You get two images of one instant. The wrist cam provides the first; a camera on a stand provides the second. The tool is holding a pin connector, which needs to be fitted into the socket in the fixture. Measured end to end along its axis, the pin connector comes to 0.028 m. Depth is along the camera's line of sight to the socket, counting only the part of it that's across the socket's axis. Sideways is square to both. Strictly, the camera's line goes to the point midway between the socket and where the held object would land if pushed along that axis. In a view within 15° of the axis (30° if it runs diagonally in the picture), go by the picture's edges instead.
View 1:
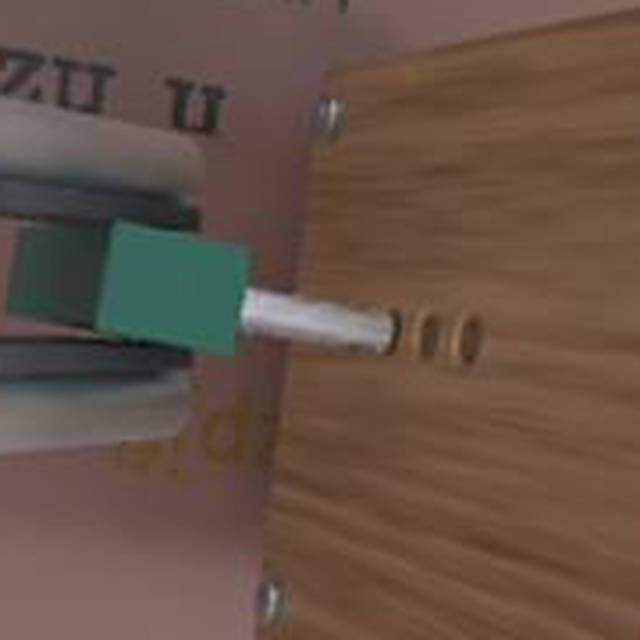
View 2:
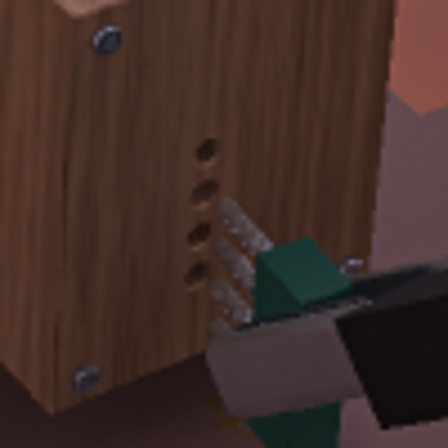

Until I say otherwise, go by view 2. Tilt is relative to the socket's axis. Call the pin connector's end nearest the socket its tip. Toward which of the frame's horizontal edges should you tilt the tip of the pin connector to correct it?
Toward the bottom edge

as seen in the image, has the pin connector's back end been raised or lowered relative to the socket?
it's been lowered.

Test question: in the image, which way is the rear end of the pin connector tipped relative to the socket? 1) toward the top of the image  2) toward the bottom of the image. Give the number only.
2

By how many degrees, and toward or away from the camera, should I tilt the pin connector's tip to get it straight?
2 degrees, toward the camera.

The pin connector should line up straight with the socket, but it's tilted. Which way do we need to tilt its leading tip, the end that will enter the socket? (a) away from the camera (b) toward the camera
b

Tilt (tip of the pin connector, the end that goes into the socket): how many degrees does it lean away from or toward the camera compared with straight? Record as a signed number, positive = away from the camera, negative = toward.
2°

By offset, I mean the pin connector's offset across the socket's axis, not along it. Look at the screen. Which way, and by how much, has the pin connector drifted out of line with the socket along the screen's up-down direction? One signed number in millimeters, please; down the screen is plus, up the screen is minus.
+4.0 mm

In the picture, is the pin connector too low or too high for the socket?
It's too low in the picture.

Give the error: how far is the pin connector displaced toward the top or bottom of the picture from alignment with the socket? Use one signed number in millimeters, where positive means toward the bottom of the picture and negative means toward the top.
+4.0 mm

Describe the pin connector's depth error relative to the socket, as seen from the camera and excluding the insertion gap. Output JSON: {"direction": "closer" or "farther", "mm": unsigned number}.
{"direction": "farther", "mm": 5.8}

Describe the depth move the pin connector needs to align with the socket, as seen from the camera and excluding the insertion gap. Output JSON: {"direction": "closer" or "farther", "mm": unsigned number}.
{"direction": "closer", "mm": 5.8}
